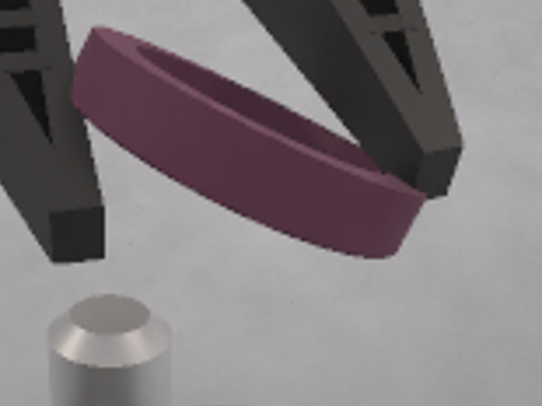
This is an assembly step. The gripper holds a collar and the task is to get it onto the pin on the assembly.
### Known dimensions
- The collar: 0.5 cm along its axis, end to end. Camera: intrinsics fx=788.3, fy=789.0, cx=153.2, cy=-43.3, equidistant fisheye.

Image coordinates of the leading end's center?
(231,167)
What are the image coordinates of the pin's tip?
(109,313)
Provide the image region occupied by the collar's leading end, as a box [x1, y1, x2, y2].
[62, 82, 395, 260]
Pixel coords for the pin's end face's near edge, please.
(106,334)
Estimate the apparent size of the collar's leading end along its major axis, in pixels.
371
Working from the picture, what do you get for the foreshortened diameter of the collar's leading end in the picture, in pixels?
65
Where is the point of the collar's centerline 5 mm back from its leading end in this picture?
(259,113)
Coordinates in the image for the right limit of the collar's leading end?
(388,239)
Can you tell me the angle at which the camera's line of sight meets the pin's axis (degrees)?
59
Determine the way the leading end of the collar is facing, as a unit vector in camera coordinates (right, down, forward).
[-0.45, 0.89, -0.03]
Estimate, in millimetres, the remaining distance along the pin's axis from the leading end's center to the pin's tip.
13.3 mm
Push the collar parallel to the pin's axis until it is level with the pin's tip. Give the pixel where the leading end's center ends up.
(224,307)
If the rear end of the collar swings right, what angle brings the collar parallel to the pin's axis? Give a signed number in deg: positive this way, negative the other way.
-26
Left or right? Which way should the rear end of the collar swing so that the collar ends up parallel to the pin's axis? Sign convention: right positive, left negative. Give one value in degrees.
-26
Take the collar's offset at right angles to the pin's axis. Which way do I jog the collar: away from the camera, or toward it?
toward
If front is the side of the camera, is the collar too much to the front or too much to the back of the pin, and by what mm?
Too much to the back, 1.4 mm.
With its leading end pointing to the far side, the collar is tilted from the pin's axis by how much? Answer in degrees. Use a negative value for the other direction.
-7
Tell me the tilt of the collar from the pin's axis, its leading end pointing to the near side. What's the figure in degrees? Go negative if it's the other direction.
7
